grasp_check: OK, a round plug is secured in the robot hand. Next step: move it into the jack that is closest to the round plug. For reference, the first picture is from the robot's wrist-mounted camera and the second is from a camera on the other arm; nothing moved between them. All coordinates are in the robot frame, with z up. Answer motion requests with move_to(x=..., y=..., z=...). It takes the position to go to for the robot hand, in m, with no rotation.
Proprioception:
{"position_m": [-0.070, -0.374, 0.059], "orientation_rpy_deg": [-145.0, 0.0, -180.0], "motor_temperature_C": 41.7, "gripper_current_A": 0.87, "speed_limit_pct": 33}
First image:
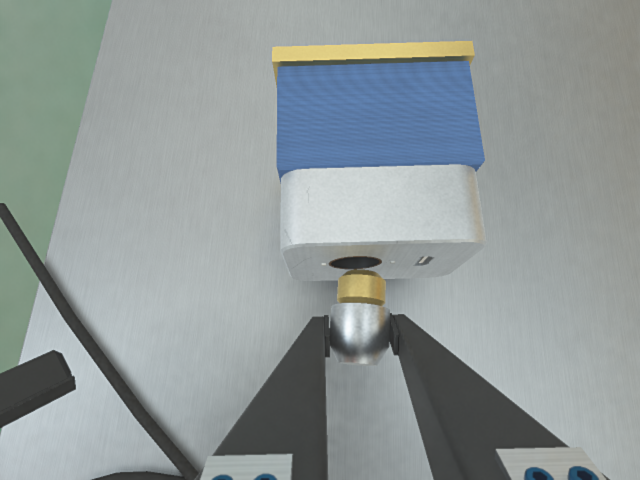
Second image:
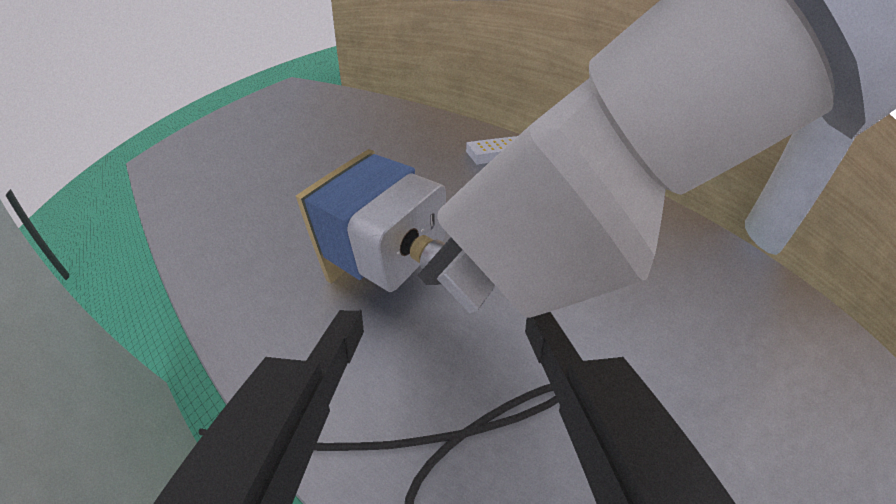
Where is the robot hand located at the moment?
[-0.070, -0.374, 0.059]
